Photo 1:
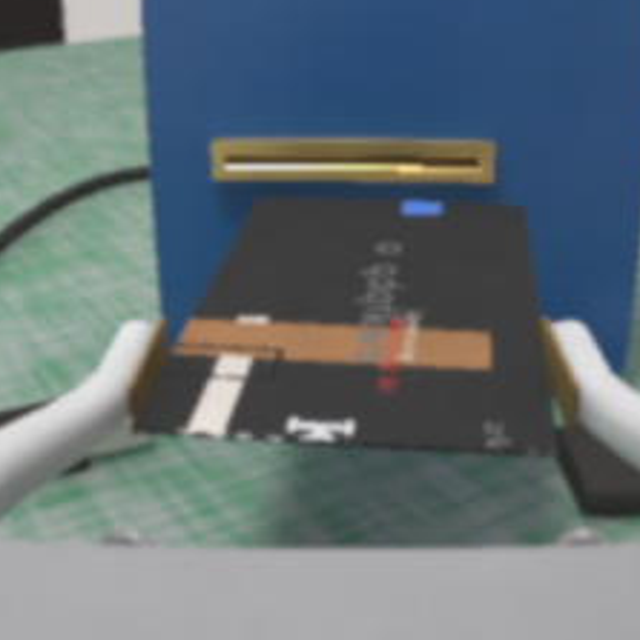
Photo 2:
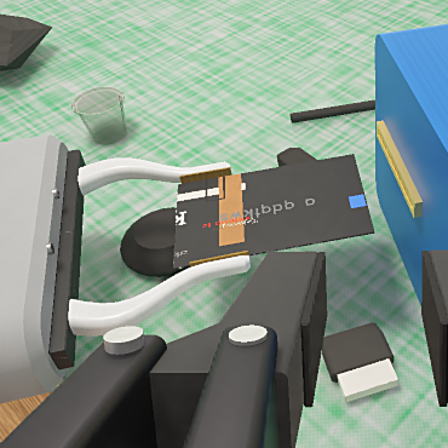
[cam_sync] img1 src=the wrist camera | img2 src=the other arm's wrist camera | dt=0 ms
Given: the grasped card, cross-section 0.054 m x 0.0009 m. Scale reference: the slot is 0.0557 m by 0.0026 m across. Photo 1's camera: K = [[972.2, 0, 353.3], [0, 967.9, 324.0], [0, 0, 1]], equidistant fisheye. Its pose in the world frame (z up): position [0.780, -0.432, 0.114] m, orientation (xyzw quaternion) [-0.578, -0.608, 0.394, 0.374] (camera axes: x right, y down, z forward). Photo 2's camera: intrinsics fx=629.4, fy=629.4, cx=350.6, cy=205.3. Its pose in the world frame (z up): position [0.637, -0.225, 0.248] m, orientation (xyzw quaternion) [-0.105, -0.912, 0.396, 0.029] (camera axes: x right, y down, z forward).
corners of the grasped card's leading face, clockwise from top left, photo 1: (265, 196), (517, 205), (517, 209), (265, 200)
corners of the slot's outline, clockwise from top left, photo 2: (377, 130), (412, 203), (411, 208), (377, 134)
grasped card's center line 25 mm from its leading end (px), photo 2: (309, 200)

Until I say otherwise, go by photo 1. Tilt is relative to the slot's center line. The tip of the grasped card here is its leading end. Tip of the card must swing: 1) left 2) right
1

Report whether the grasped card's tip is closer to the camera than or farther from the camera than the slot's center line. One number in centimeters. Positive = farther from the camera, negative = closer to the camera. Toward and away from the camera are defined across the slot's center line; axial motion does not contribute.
0.4

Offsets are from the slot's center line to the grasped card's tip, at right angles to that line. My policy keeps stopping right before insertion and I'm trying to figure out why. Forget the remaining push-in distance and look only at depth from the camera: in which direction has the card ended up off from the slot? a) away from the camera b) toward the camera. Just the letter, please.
a
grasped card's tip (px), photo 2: (363, 190)
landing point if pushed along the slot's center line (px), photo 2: (398, 184)

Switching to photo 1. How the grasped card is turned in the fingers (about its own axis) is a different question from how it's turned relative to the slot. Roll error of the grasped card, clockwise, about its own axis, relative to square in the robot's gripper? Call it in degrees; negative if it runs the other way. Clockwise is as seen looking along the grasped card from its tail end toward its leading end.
0
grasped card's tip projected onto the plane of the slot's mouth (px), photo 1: (389, 179)
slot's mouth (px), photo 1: (352, 161)

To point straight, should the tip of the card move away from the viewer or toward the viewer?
away

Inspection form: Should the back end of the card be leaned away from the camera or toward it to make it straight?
The back end should be leaned 4° toward the camera.
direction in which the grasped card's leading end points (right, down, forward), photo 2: [0.98, -0.18, 0.05]
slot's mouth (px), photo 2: (393, 166)
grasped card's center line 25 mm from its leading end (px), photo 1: (380, 250)
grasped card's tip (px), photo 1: (390, 201)
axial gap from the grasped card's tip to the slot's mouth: 1.7 cm
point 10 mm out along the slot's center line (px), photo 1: (351, 173)
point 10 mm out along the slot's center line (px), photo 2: (373, 170)

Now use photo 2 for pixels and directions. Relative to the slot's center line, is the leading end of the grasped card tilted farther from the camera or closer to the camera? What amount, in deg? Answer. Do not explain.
6 degrees closer

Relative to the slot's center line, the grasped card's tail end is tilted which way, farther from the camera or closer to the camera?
farther
